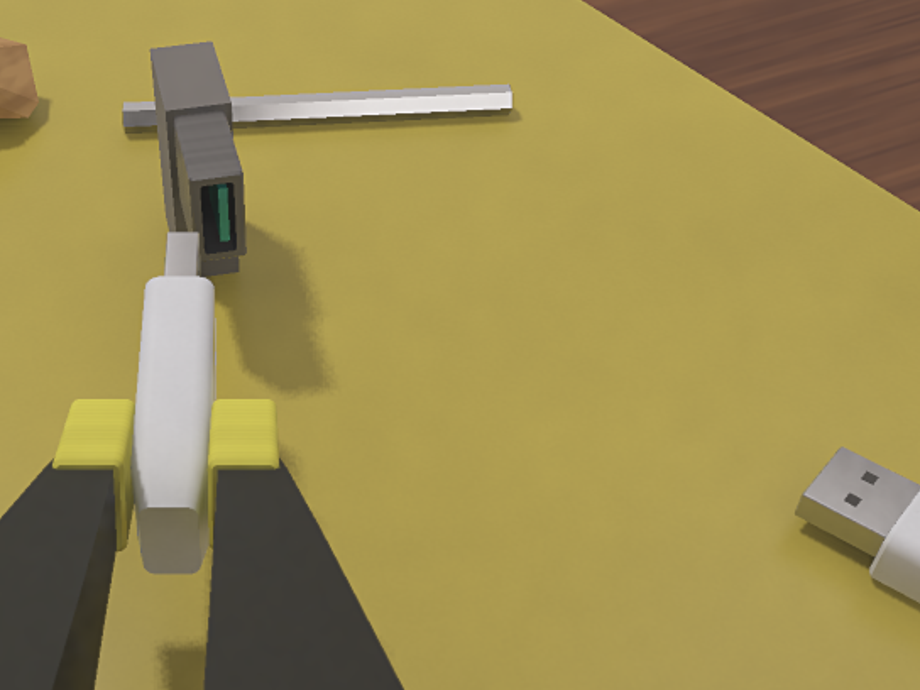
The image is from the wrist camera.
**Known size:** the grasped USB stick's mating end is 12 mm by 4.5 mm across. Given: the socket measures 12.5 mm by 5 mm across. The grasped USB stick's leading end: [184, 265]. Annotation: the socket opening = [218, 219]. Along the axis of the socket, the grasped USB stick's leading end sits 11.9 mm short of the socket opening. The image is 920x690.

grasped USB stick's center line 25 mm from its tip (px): [178, 389]
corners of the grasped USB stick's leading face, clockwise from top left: [166, 231], [199, 231], [201, 297], [170, 297]
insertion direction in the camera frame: [-0.18, -0.72, 0.67]
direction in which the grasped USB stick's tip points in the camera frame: [0.00, -0.74, 0.67]
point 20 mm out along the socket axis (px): [242, 304]
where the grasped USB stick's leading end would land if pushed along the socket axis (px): [172, 215]
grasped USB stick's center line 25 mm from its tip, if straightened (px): [212, 385]
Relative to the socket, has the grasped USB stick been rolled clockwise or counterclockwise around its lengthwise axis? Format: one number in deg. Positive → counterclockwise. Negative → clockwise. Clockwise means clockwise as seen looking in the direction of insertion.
-1.7
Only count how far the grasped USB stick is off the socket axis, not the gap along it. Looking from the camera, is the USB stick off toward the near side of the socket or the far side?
Near side
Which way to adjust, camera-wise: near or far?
Far.
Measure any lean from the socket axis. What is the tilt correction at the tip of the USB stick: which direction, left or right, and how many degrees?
Left, 10.2°
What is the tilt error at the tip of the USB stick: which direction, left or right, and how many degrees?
Right, 10.2°
